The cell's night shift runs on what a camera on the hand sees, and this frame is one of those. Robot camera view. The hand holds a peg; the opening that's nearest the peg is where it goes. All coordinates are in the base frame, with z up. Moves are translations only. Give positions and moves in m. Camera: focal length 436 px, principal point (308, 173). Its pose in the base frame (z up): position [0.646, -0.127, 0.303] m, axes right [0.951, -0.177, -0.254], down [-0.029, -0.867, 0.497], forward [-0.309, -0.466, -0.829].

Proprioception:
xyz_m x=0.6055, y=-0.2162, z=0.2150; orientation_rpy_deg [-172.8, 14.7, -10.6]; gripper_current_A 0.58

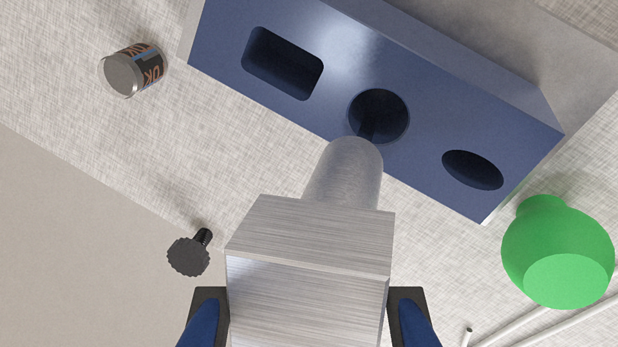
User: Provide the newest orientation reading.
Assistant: [-172.8, 14.7, -10.6]

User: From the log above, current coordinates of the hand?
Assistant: x=0.6055, y=-0.2162, z=0.2150

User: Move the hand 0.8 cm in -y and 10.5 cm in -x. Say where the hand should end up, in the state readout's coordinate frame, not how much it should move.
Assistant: x=0.5005, y=-0.2242, z=0.2150
